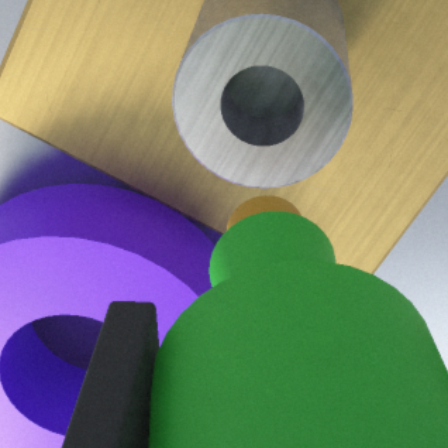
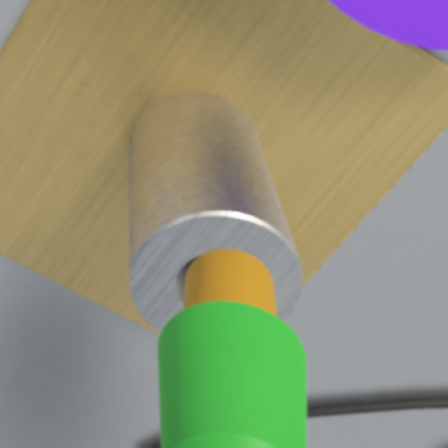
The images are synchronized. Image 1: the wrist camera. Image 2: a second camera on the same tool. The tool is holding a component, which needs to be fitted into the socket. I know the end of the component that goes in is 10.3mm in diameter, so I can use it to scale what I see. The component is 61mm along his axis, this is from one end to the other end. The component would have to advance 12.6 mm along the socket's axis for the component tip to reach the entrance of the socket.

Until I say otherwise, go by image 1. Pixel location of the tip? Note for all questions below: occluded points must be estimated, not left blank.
[265, 230]

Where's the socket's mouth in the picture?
[262, 106]

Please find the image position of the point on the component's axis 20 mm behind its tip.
[280, 308]

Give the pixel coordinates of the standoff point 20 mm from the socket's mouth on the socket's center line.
[255, 167]

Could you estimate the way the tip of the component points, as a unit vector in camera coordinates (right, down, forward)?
[-0.11, -0.51, 0.85]

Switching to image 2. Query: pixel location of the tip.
[229, 281]

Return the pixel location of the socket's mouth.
[215, 285]

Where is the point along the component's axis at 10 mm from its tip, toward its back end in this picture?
[230, 352]

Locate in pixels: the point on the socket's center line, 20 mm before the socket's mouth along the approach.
[237, 413]

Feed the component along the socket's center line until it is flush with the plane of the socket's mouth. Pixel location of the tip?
[215, 214]

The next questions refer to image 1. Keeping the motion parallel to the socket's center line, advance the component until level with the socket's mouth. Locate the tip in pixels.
[268, 188]

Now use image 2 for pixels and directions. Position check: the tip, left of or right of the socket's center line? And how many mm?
1.8 mm right

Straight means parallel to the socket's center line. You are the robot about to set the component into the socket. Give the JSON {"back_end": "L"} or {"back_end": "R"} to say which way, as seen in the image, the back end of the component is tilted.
{"back_end": "L"}

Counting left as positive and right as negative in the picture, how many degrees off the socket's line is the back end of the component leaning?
8°

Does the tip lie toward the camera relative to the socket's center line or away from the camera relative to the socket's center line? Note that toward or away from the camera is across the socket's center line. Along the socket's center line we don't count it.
Toward

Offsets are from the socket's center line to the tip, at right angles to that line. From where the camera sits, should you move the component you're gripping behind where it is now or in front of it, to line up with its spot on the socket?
Behind

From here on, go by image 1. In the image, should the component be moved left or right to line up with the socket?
Left

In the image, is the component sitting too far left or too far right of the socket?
Right
